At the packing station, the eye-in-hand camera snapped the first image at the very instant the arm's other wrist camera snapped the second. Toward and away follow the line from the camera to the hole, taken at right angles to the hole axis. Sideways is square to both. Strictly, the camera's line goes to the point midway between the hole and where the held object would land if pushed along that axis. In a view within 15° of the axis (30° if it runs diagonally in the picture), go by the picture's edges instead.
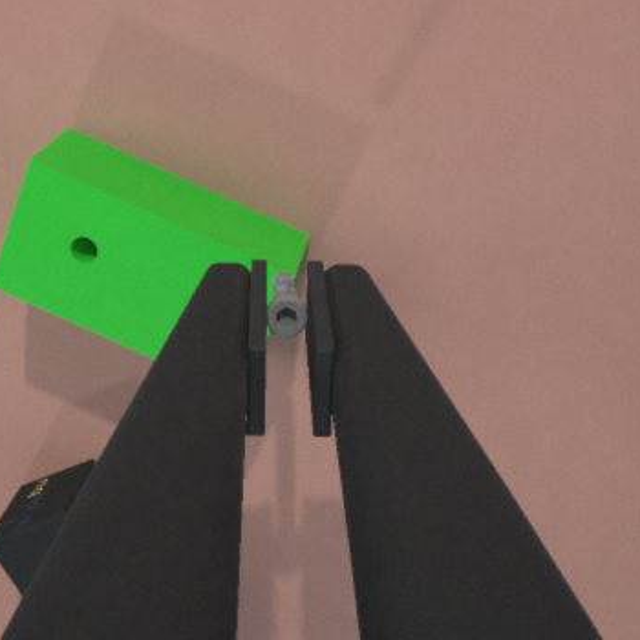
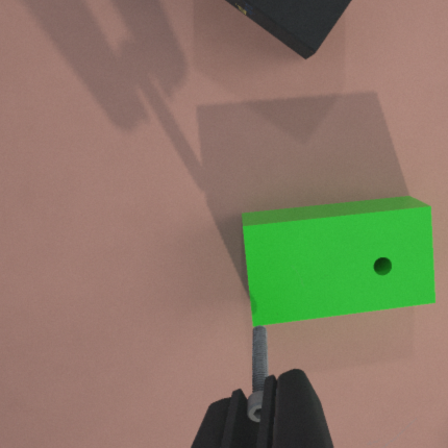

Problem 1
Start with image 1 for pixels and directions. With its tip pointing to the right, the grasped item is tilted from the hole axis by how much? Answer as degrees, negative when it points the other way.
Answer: -1
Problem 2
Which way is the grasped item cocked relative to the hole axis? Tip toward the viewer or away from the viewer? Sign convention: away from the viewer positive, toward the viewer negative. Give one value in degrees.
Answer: 18
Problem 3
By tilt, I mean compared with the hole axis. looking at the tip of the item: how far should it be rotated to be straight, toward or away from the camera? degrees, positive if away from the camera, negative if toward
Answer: -18°
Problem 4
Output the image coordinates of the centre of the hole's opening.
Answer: (84, 250)
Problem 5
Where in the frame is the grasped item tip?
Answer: (283, 282)
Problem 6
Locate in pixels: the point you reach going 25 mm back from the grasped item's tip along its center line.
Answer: (286, 313)
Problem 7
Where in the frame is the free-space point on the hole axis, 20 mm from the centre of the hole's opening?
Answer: (42, 298)
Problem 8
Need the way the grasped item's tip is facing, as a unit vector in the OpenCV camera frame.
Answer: [-0.01, -0.10, 0.99]
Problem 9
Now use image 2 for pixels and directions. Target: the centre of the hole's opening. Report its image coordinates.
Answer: (382, 266)
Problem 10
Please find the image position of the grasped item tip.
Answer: (259, 330)
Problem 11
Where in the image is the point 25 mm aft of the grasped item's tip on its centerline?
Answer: (260, 402)
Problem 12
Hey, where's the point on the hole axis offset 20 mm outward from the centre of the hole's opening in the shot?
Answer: (403, 288)
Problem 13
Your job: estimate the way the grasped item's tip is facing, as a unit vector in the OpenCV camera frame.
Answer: [-0.10, -0.44, 0.89]
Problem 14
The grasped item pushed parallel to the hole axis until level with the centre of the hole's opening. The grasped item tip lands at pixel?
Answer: (259, 325)
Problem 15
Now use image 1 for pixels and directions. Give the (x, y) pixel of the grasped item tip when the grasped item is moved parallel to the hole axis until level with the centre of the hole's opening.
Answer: (286, 273)
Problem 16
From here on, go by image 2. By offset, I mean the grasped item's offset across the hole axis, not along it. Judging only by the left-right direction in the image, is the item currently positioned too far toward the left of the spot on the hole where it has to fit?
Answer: Yes
